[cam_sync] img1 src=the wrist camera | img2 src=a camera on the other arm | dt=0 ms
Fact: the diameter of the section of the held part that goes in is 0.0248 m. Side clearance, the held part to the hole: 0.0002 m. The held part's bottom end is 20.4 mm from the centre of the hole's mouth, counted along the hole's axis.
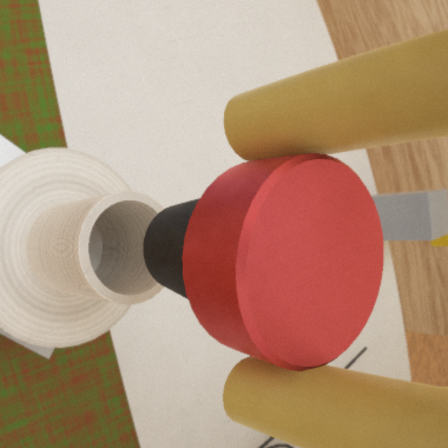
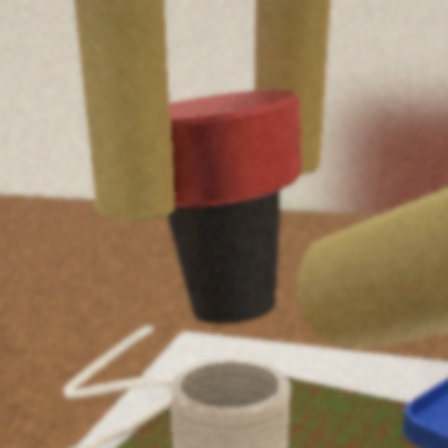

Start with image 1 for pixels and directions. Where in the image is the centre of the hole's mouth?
[131, 247]
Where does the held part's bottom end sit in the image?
[181, 247]
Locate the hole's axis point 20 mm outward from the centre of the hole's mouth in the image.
[175, 247]
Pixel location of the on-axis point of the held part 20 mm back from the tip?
[235, 253]
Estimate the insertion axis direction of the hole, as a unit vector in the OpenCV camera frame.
[-0.54, 0.00, 0.84]
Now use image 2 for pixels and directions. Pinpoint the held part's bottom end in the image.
[233, 307]
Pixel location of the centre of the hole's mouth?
[229, 383]
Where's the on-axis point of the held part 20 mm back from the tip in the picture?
[224, 221]
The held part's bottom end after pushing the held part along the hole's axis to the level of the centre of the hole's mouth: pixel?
[233, 384]
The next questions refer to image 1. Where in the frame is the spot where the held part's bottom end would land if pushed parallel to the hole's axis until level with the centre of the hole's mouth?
[136, 247]
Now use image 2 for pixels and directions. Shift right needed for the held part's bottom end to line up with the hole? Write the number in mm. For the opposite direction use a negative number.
-1.0
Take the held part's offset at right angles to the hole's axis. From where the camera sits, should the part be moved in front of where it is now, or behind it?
behind
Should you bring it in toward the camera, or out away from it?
Out away from it
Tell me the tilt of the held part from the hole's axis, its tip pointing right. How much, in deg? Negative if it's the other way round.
6
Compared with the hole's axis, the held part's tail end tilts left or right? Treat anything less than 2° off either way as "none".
left
